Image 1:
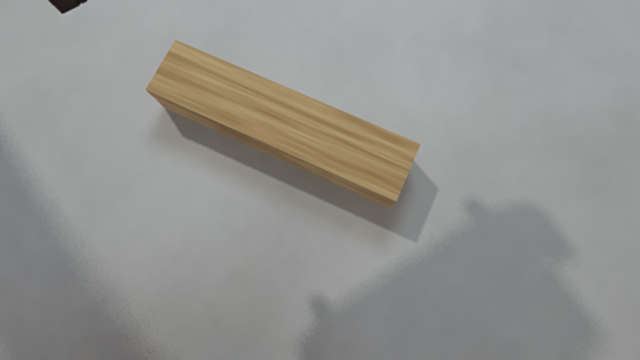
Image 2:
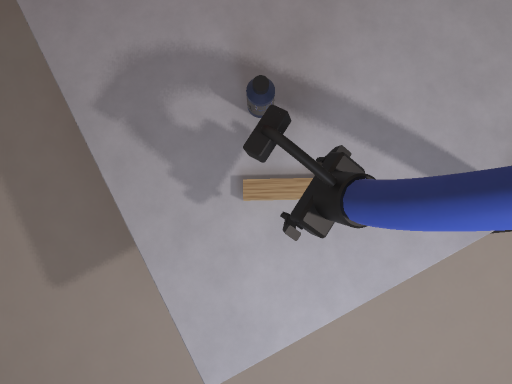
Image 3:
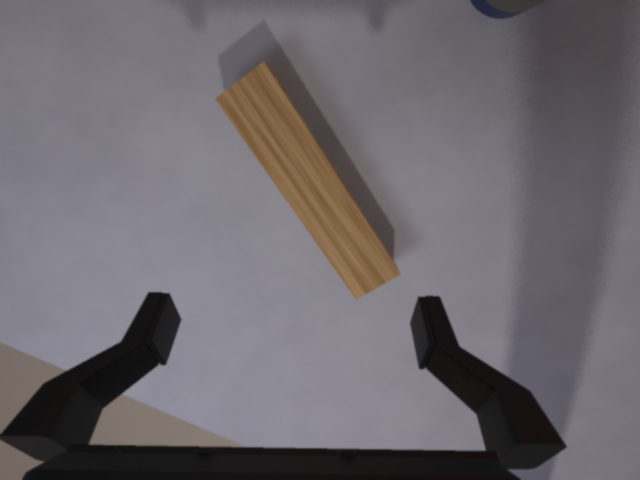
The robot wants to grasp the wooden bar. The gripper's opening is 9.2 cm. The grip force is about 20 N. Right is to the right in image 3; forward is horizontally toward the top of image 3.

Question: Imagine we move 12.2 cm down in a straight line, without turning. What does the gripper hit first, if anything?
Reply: The wooden bar
